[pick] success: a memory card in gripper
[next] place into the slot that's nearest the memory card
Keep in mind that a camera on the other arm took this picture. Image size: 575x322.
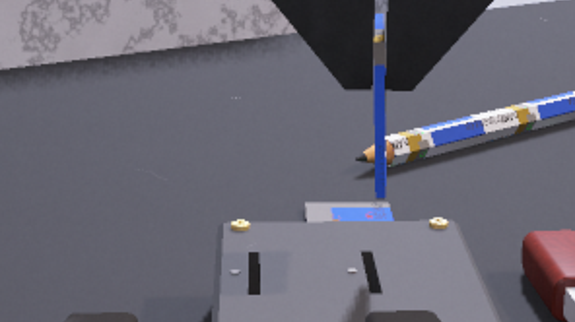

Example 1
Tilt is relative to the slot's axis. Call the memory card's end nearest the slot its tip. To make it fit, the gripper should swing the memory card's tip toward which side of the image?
Left
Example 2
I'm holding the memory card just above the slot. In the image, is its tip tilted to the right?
Yes
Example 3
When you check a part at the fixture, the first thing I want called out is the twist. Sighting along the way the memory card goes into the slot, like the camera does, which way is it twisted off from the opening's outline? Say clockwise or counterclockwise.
clockwise
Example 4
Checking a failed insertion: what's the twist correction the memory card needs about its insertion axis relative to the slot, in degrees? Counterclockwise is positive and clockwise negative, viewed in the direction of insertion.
5.7°
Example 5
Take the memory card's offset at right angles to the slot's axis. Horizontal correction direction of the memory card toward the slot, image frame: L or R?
L
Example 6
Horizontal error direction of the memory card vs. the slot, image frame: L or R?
R
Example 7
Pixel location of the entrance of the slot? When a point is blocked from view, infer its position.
(371, 271)
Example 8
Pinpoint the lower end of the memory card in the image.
(381, 178)
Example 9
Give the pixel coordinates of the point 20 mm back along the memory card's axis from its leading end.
(379, 85)
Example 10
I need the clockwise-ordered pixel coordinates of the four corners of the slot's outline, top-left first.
(360, 251), (372, 251), (382, 293), (370, 293)
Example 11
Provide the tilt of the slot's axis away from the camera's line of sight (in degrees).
68.3
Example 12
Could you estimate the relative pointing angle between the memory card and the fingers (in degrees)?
22.2
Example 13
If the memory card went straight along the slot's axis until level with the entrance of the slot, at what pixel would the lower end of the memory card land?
(378, 268)
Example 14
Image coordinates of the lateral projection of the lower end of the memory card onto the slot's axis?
(373, 181)
